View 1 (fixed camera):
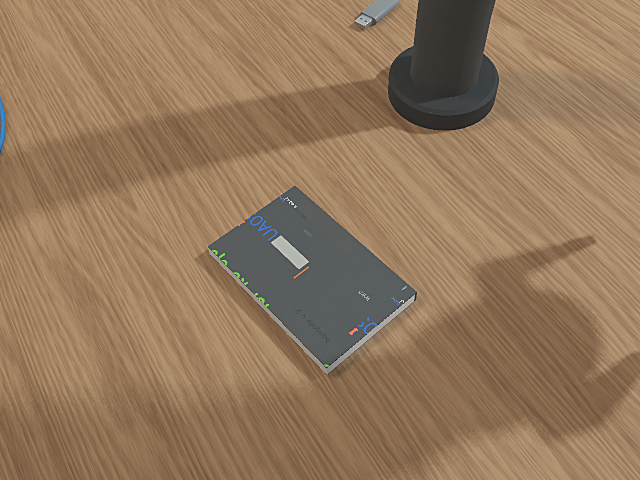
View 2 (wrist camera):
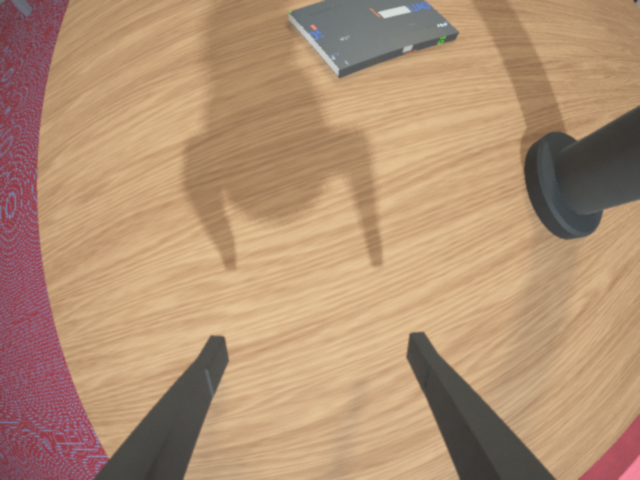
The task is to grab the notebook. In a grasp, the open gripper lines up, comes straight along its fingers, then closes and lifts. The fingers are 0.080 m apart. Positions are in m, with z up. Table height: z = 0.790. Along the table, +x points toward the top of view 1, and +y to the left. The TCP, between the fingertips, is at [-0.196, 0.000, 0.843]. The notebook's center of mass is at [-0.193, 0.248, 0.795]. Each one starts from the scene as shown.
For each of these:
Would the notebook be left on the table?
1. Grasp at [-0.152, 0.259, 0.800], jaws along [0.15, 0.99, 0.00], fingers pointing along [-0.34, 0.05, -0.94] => Yes.
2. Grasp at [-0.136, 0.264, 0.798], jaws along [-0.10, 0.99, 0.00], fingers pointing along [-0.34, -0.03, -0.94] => Yes.
